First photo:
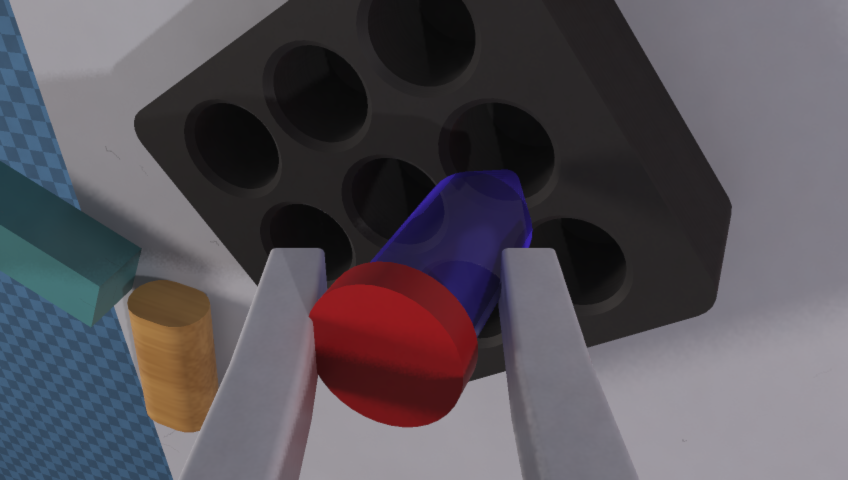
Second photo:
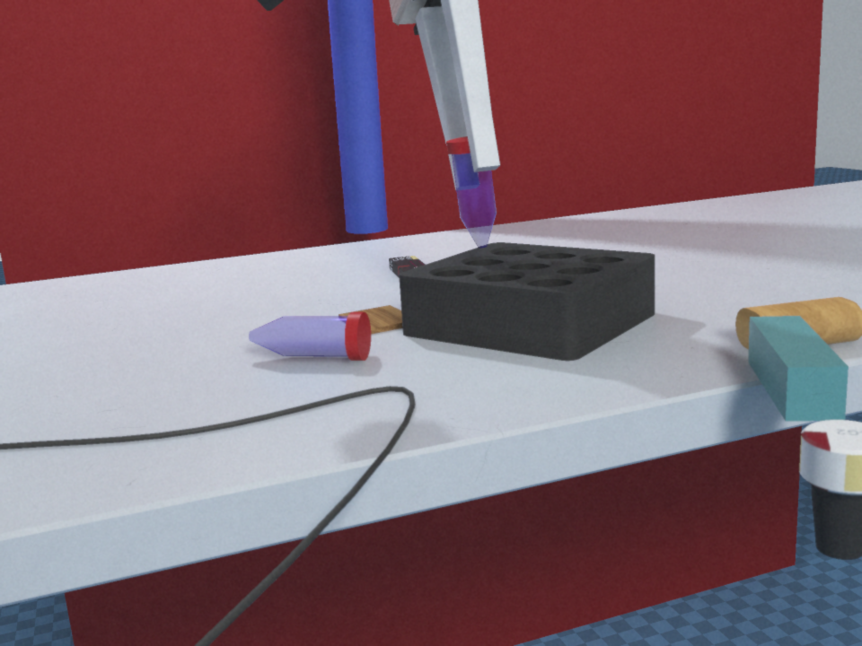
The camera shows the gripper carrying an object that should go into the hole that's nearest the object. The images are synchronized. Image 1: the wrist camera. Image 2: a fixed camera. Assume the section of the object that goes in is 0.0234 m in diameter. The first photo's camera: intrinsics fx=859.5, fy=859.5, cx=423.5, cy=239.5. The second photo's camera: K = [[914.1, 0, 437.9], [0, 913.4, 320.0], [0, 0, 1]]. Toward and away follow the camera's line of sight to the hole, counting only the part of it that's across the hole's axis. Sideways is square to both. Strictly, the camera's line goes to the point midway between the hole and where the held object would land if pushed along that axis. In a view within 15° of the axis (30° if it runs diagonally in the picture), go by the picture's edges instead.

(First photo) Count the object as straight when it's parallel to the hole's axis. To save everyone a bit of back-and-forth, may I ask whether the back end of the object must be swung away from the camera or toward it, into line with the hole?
Away
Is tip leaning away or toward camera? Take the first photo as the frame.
away
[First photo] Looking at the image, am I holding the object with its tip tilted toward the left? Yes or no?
No
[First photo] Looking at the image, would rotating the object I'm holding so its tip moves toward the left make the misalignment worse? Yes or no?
No
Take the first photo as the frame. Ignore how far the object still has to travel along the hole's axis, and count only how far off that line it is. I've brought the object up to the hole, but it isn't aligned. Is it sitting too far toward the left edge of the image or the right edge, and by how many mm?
The right edge, 5 mm
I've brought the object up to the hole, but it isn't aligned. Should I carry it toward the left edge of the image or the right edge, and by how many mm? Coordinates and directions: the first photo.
The left edge, 5 mm
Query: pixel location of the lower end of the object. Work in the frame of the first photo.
(507,181)
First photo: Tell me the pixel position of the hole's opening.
(498,157)
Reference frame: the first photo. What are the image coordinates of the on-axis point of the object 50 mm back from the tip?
(426,295)
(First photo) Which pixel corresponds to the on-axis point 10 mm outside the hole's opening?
(485,178)
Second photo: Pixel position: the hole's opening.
(484,260)
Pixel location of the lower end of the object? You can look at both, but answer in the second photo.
(482,246)
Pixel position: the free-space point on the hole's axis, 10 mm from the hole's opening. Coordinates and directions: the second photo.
(483,245)
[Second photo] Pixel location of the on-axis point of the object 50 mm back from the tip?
(472,169)
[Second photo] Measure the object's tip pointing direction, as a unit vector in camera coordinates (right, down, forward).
[0.14, 0.95, 0.29]
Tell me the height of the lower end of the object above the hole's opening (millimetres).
8 mm
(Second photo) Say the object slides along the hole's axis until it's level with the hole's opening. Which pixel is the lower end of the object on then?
(483,259)
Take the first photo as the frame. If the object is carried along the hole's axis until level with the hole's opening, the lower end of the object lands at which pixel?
(517,164)
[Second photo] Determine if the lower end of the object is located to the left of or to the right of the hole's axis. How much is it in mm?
left, 1 mm
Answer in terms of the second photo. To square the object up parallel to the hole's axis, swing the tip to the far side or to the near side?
near side
